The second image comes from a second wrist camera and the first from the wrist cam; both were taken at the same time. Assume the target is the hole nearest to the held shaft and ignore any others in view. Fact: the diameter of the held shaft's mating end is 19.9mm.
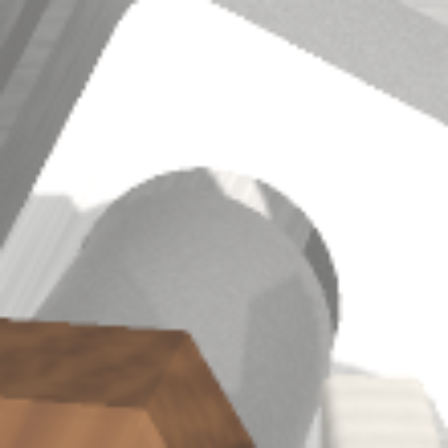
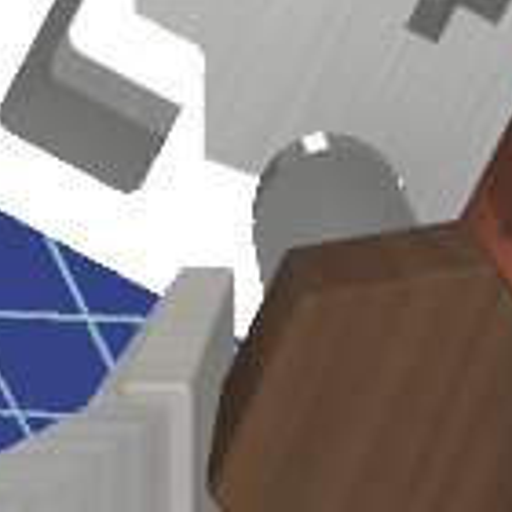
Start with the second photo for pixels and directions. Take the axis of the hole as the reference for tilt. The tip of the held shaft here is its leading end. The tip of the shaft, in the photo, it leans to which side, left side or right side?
left
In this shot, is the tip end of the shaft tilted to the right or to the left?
It's tilted to the left.
